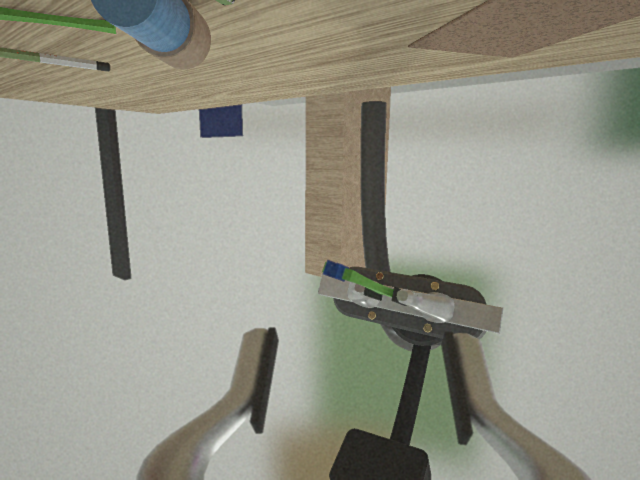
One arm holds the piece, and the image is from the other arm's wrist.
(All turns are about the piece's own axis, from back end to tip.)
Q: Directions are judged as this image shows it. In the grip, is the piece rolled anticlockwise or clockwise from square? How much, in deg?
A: 7 degrees clockwise
